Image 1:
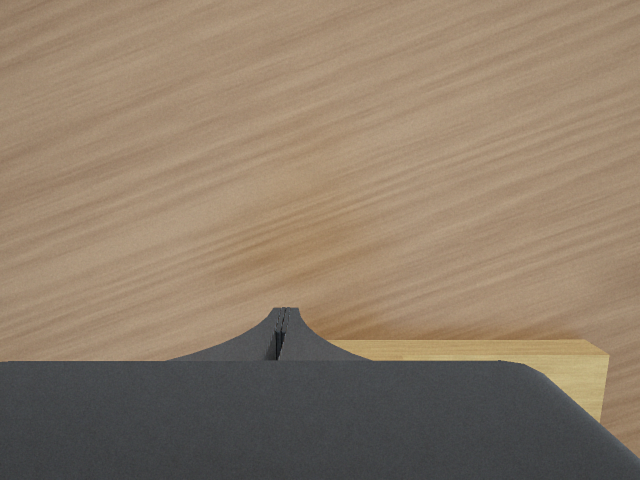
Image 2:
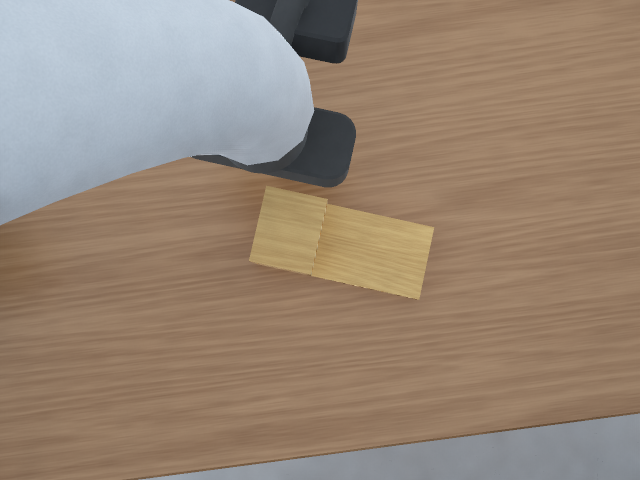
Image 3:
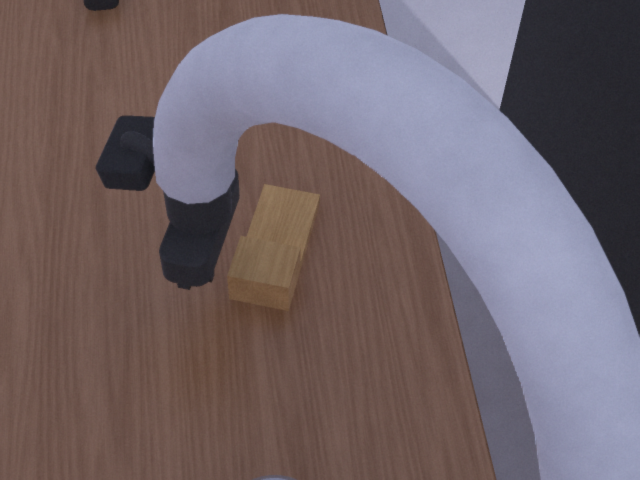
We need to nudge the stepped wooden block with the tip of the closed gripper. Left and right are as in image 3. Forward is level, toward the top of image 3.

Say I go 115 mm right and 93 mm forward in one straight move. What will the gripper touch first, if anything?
The stepped wooden block
